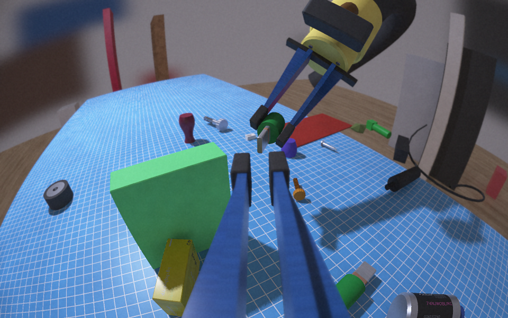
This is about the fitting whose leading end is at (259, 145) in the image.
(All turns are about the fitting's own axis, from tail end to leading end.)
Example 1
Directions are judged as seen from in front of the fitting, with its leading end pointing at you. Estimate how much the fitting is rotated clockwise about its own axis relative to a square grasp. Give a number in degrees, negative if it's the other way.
-25.8
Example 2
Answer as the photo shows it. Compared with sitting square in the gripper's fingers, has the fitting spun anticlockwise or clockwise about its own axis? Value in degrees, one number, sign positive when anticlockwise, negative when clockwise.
25.8
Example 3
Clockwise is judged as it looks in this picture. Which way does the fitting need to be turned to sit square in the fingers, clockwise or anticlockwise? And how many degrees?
25.8 degrees clockwise
